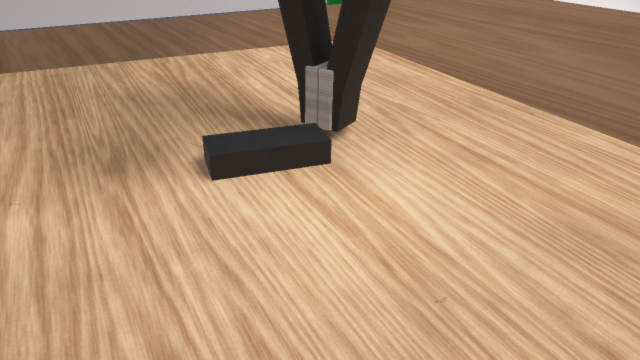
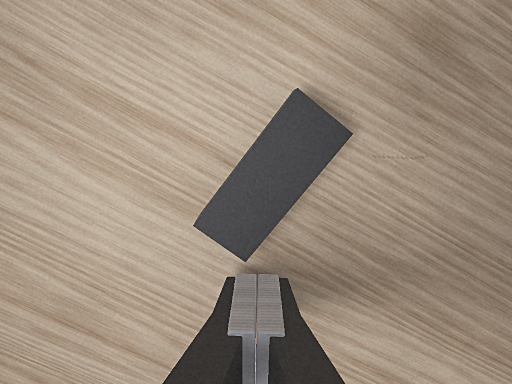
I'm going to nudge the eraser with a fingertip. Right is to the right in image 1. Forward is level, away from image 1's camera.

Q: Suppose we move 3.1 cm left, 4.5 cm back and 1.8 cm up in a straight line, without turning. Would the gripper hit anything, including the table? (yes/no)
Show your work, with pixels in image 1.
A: Path of the gripper's tip: (328, 121) to (251, 118)
Height above the table: 0.5 cm to 2.4 cm
After 0.9 cm, a finger hits the eraser at (314, 128).
Answer: yes
